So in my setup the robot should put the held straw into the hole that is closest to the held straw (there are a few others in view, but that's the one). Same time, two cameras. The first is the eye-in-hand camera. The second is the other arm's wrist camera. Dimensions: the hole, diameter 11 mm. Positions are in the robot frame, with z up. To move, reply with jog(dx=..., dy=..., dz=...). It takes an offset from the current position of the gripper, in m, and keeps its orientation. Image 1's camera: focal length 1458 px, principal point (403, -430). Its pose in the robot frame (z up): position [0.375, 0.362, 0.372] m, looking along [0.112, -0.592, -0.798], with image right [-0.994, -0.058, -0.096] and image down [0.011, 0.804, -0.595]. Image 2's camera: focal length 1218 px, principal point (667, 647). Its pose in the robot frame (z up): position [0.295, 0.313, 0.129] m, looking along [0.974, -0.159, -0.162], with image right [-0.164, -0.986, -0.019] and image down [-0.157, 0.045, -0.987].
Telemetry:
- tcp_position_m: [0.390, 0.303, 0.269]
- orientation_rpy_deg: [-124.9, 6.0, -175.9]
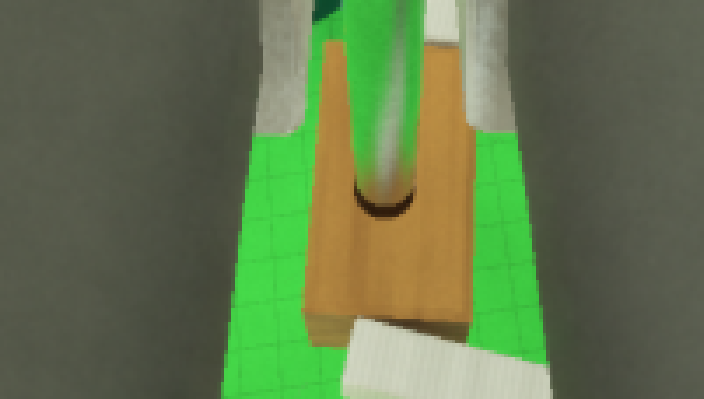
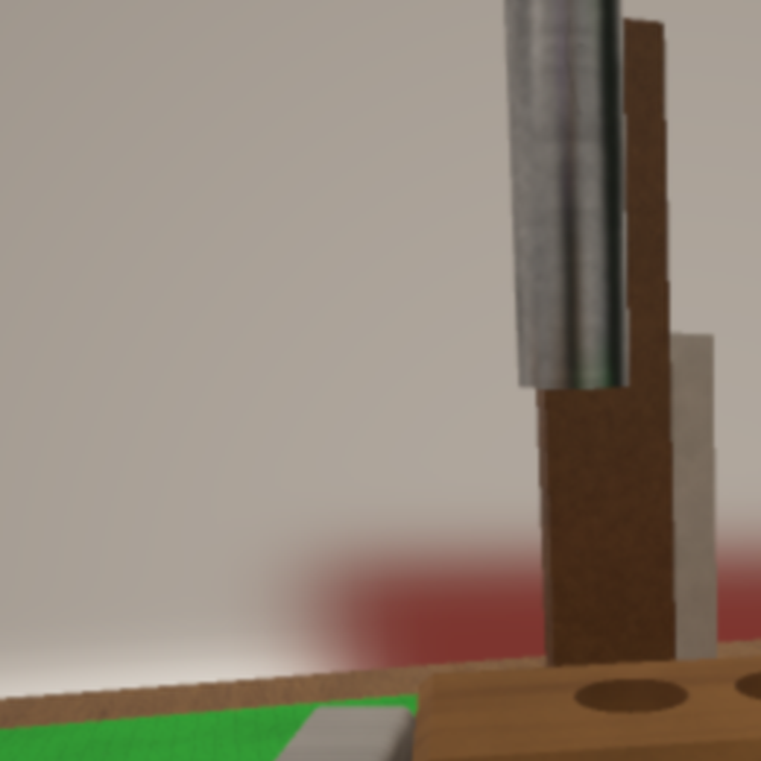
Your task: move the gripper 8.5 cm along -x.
jog(dx=-0.085, dy=0.000, dz=0.000)

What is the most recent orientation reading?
[-124.9, 6.0, -175.9]

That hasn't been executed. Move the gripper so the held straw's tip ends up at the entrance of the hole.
jog(dx=0.003, dy=-0.005, dz=-0.029)
